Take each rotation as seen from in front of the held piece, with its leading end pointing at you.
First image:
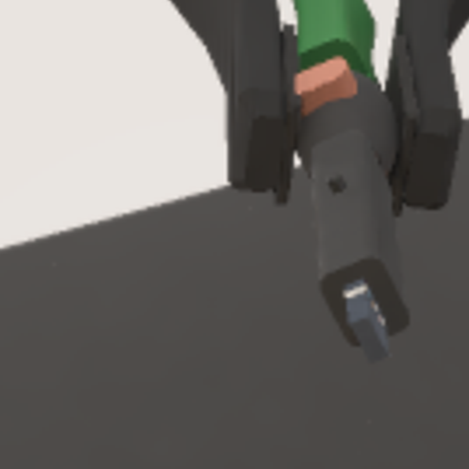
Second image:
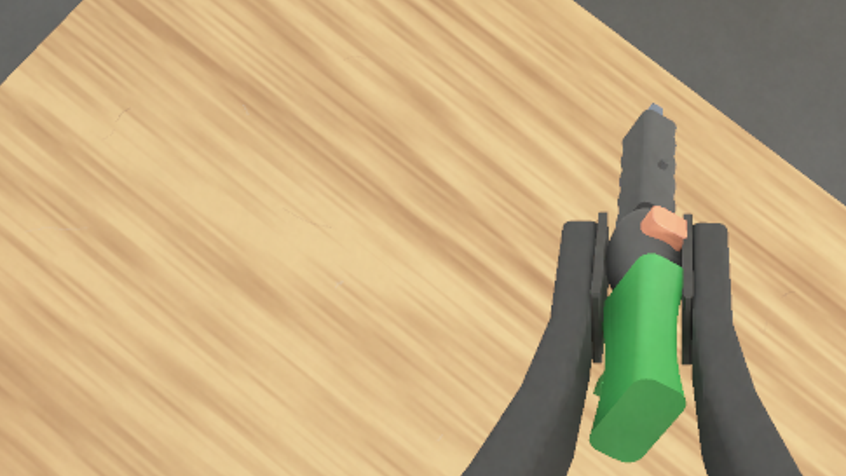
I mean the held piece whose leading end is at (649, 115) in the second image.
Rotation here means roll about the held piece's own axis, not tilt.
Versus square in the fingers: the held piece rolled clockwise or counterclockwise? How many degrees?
counterclockwise, 32°
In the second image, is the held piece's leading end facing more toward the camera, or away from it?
away
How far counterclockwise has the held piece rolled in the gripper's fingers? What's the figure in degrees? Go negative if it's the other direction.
32
